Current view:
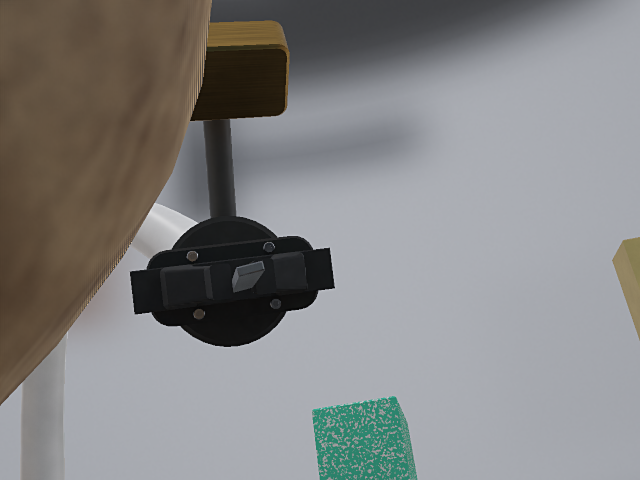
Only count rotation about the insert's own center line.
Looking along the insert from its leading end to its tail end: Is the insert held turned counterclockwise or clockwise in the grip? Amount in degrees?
Counterclockwise, 8 degrees
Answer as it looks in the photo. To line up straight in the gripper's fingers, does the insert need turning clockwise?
Yes
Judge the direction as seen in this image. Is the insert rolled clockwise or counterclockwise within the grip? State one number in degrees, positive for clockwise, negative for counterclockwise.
-8
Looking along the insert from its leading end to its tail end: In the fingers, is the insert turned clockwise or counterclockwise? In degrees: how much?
Counterclockwise, 8 degrees
